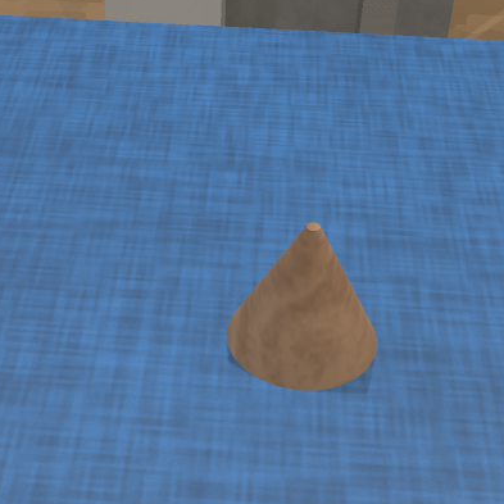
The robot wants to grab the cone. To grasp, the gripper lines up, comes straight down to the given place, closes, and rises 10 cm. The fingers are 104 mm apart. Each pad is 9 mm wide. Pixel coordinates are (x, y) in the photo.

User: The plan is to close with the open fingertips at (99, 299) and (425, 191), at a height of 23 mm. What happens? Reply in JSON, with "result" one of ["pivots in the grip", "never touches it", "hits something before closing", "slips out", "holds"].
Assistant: {"result": "never touches it"}
